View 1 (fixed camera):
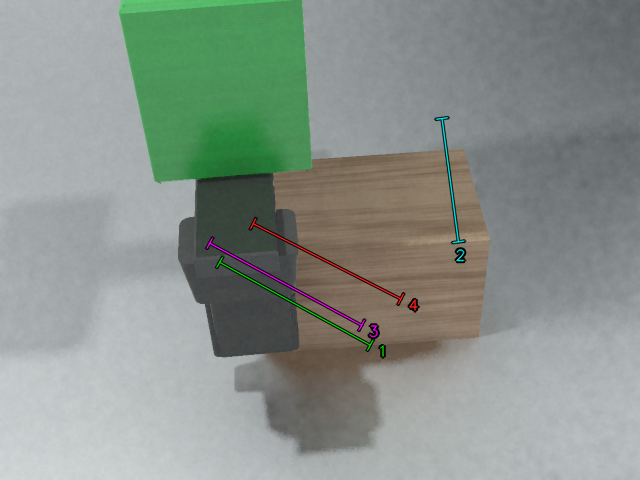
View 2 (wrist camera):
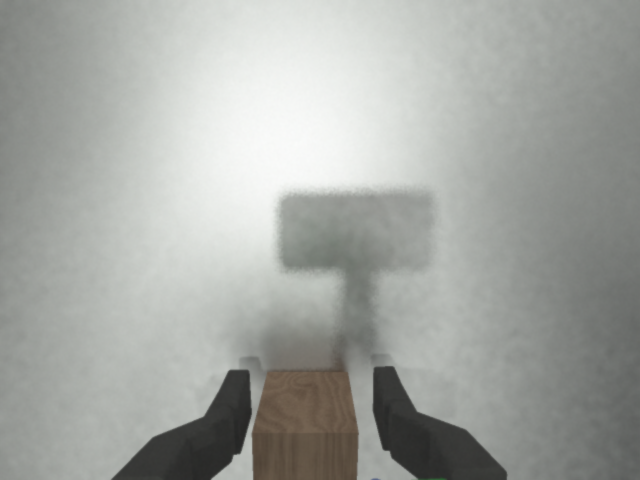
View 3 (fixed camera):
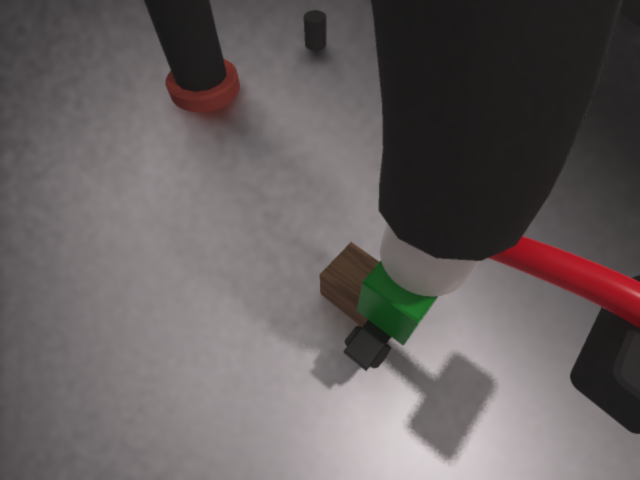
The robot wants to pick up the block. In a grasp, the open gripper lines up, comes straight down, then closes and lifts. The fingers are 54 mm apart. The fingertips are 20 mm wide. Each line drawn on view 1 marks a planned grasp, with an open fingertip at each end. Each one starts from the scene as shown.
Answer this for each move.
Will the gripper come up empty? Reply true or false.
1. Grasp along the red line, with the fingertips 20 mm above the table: true
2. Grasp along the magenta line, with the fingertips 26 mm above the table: true
